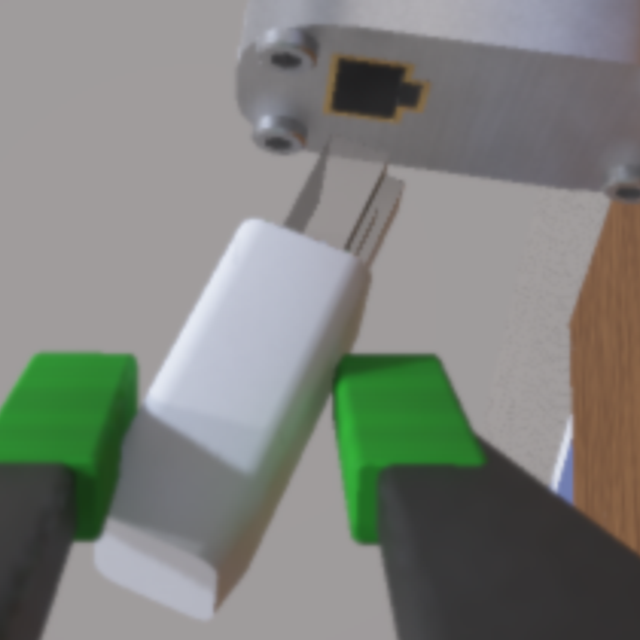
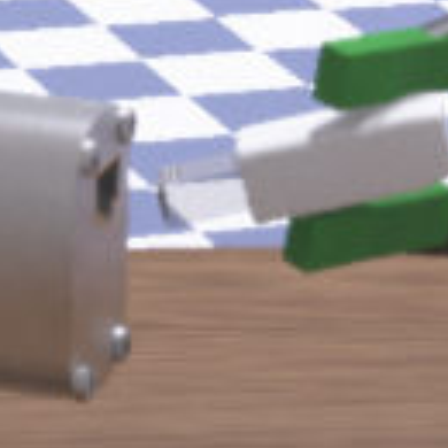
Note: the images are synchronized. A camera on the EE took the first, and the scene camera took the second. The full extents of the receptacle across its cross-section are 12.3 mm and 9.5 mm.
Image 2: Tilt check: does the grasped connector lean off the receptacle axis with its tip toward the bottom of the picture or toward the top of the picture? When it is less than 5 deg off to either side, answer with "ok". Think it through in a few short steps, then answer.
Tip at x=161, y=195
50 mm back along its center line: x=444, y=134
If it were straight, that would be at x=442, y=230
The difference has a component of 96.7 px toward the top of the picture
At about 5.86 px/mm, that's 96.7 / 5.86 = 16.5 mm
Its tail end leans asin(16.5 / 50) = 19° that way, so its tip points toward the bottom of the picture
Final answer: Down
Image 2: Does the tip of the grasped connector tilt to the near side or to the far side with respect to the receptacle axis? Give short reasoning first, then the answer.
If it were straight, the grasped connector would be seen about 74° from end-on
It's seen about 82° from end-on
Its tail end leans 82 - 74 = 8° to the far side, so its tip points to the near side
Final answer: Near side
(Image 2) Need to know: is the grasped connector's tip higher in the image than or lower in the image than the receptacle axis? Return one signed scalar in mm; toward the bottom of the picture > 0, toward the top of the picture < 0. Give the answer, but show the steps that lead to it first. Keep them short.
Tip at x=161, y=195, receptacle at x=106, y=187
Gap along the axis ≈ 10.3 mm
Pushed straight in, it lands at x=105, y=188
Its miss has a component of 1.6 px toward the bottom of the picture
Scale that way ≈ 5.74 px/mm
Offset = 1.6 / 5.74 = 0.3 mm
Final answer: +0.3
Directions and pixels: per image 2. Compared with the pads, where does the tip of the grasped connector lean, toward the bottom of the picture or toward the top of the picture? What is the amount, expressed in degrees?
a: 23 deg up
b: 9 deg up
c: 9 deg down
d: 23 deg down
d
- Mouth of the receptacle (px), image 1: x=367, y=89
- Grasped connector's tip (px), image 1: x=354, y=177
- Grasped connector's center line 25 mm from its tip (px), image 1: x=264, y=353
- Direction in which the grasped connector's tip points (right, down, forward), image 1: [0.41, -0.75, 0.52]
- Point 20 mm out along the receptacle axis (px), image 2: x=216, y=200
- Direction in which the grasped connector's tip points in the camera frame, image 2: [-0.97, 0.21, 0.11]
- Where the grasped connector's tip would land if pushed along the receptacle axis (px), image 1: x=366, y=93
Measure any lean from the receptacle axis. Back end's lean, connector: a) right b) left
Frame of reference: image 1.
b
